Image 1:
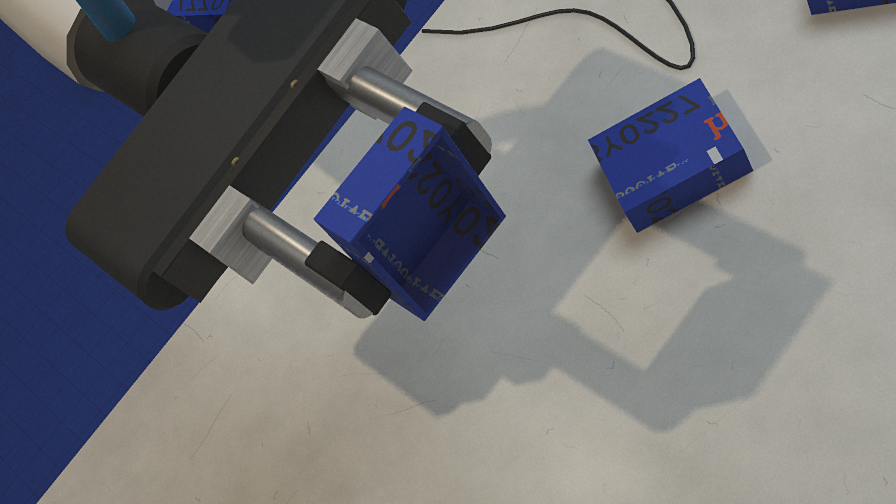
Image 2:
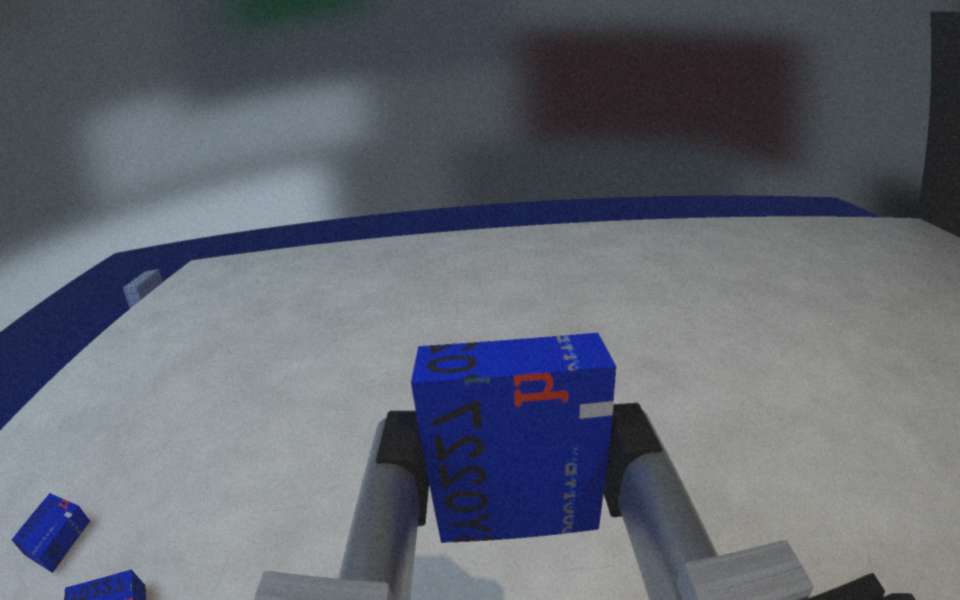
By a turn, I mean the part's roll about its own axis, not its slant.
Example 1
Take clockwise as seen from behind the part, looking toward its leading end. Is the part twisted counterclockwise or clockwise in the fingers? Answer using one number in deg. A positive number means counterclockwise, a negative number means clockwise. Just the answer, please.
3

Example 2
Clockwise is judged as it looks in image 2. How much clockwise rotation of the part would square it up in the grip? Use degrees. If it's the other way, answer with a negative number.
3

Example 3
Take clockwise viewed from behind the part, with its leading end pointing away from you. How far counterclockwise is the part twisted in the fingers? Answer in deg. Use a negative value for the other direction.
3
